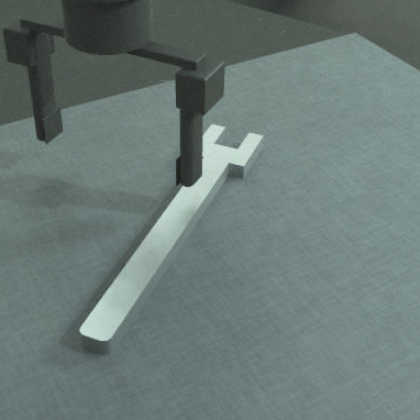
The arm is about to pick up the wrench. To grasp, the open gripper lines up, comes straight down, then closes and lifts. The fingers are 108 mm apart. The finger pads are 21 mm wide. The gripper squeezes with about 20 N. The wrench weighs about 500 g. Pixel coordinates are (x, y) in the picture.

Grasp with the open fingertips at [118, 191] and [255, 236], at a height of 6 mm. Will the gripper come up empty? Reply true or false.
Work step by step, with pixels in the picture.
Way in: clear.
The fingers overlap it by 6 mm from their tips.
Width at the pads: 21 mm
Once gripped, the pads press on it head-on.
Weight: about 500 g
Center of mass: [183, 213], 0 mm horizontally from the middle of where it's gripped
The pads can hold that.
Answer: false
